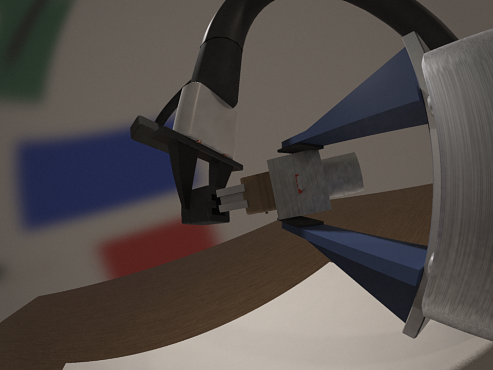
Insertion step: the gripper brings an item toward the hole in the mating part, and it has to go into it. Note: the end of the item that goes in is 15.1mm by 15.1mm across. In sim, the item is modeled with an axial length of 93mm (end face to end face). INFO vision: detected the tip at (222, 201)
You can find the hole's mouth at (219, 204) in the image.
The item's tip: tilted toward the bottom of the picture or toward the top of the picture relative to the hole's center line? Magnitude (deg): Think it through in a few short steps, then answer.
Tip at (222, 201)
50 mm back along its center line: (293, 186)
If it were straight, that would be at (291, 187)
The difference has a component of 0.9 px toward the top of the picture
At about 1.66 px/mm, that's 0.9 / 1.66 = 0.5 mm
Its back end leans asin(0.5 / 50) = 1° that way, so its tip points toward the bottom of the picture
So: Down, 1°
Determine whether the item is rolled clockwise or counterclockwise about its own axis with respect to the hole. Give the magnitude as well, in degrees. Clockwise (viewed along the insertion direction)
Counterclockwise, 11°
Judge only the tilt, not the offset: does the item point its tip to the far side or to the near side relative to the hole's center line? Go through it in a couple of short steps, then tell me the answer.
If it were straight, the item would be seen about 53° from end-on
It's seen about 64° from end-on
Its back end leans 64 - 53 = 11° to the far side, so its tip points to the near side
So: Near side
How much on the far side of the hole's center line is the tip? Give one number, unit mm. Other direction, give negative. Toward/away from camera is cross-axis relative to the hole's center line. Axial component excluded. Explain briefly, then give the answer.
Tip at (222, 201), hole at (219, 204)
Gap along the axis ≈ 9.4 mm
Pushed straight in, it lands at (212, 202)
Its miss has a component of 6.1 px to the near side
Scale that way ≈ 0.85 px/mm
Offset = 6.1 / 0.85 = 7.2 mm
So: -7.2
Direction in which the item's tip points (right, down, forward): [-0.93, 0.21, 0.31]
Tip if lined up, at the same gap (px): (229, 202)
